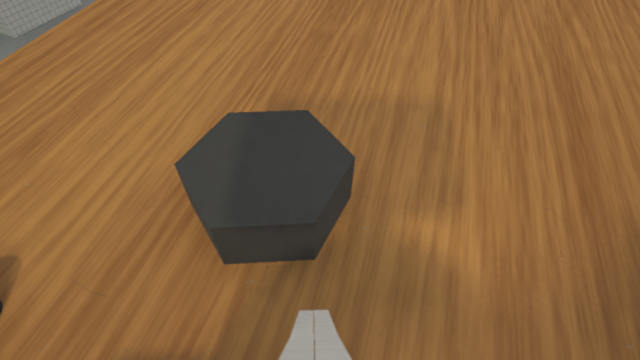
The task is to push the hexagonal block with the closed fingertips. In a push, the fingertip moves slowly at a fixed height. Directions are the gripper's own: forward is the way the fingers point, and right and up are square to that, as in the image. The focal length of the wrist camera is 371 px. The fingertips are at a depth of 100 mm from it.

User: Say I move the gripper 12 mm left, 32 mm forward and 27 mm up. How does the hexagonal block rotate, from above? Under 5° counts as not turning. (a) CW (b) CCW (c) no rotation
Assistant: c
